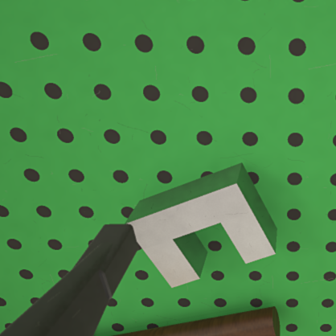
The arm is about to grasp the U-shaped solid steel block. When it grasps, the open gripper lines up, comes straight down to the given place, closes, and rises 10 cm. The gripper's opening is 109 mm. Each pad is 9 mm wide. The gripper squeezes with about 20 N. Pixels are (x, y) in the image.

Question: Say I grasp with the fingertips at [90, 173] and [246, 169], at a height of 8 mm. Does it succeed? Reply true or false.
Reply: false
